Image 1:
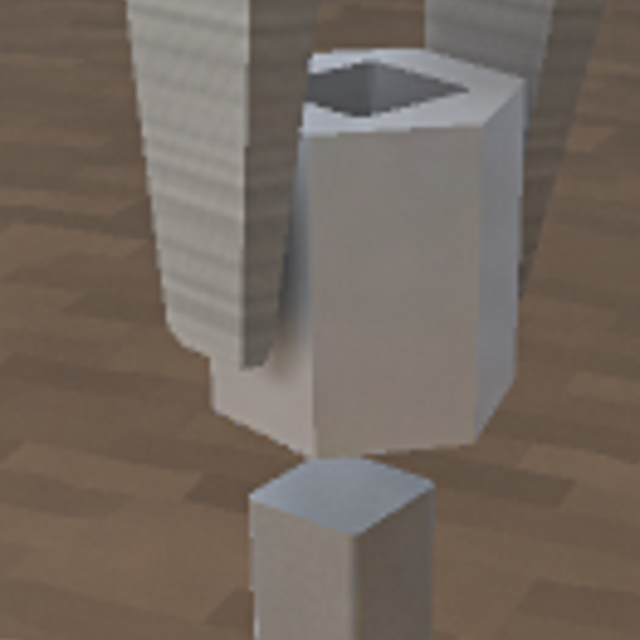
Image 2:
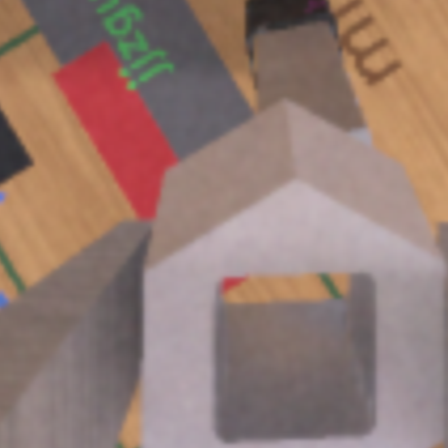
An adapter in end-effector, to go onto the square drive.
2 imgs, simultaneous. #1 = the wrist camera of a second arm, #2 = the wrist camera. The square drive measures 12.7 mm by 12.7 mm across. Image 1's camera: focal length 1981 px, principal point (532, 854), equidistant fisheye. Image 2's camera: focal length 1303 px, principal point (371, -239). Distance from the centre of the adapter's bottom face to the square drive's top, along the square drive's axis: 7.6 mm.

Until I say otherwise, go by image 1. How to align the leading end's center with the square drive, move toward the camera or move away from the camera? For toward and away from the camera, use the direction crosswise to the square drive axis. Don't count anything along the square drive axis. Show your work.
Image 1: leading end at (365, 395), square drive at (341, 490)
Image 2: leading end at (284, 236), square drive at (323, 196)
Let g be the gap along the axis, d the offset away from image 1's camera, and s the offset to the right in image 1
s ≈ 2.3 mm
In image 1 it looks 8.7 mm out along the axis: 0.88 g + 0.47 d = 8.7
In image 2 it looks -4.7 mm across the axis (right is positive): -0.8 d - 0.61 s = -4.7
Solving: g = 7.7 mm, d = 4.1 mm
Answer: toward
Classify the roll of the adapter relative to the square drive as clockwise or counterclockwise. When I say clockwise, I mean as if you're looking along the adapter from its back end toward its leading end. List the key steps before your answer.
Across its leading end, its midline runs from (262, 436) to (461, 358)
Matched to the square drive, that would run from (280, 443) to (443, 352)
So it's rolled about 11° clockwise
Answer: clockwise
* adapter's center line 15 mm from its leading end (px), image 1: (365, 243)
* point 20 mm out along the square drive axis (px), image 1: (339, 288)
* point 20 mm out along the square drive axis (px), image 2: (336, 260)
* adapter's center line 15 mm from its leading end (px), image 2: (289, 290)
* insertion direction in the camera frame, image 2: [-0.10, 0.03, 0.99]
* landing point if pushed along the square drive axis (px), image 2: (282, 213)
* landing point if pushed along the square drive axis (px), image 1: (366, 468)
